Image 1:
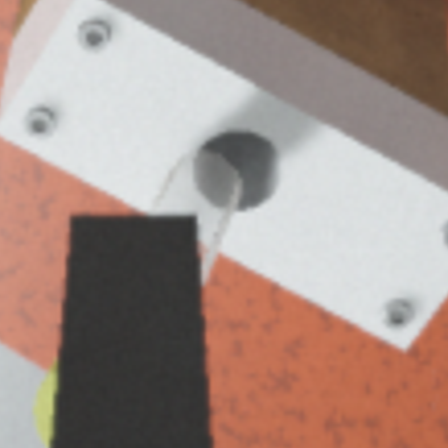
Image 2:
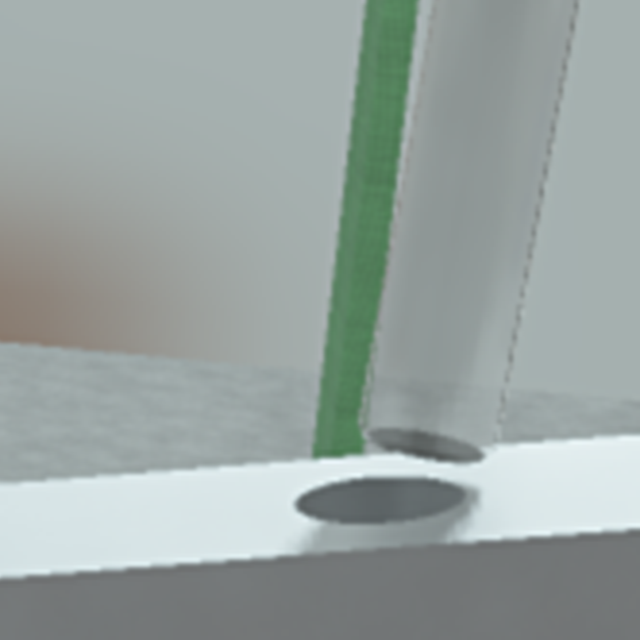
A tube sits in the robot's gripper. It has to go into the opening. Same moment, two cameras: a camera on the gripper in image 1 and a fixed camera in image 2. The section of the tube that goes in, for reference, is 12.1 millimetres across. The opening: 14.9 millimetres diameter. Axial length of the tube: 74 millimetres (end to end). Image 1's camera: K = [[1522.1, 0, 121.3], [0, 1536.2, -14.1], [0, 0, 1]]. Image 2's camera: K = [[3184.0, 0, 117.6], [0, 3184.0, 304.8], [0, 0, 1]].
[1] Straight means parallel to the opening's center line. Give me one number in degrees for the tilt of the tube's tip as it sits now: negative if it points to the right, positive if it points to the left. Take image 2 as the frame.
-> +14°

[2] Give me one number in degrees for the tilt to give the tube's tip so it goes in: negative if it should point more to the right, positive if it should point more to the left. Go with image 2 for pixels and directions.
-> -14°

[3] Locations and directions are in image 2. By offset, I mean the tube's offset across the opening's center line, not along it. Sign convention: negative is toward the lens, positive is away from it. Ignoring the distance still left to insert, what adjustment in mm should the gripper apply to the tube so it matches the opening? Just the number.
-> -3.4

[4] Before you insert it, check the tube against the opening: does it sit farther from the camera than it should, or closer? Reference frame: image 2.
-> Farther

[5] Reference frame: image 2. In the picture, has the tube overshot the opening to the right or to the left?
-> It has overshot to the right.

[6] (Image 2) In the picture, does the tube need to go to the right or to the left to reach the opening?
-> It needs to go to the left.

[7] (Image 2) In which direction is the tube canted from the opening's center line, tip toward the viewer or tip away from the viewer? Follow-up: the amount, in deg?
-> toward, 2°

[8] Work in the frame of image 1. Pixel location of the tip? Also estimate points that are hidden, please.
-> (205, 183)

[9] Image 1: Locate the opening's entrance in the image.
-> (237, 171)

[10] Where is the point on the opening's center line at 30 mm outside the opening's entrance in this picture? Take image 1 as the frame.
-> (249, 267)

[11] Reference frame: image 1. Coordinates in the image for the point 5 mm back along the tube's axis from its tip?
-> (199, 195)

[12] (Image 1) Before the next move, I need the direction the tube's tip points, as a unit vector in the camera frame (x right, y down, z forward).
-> [0.23, -0.24, 0.94]

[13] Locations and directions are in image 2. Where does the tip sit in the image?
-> (425, 445)

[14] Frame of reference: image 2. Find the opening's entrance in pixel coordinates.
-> (379, 499)

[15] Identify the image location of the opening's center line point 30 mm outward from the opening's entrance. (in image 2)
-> (356, 156)

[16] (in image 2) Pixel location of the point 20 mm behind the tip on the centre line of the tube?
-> (466, 221)

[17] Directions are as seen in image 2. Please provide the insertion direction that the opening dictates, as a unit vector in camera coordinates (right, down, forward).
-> [0.08, 0.97, 0.21]

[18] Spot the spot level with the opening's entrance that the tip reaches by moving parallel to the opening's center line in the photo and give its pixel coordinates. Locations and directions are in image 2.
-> (428, 485)

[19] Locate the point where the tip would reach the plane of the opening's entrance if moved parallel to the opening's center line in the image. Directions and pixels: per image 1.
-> (204, 173)

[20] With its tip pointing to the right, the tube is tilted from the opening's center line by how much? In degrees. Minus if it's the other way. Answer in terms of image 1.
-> 12

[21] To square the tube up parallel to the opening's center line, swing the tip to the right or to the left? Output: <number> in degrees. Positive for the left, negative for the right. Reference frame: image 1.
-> 12
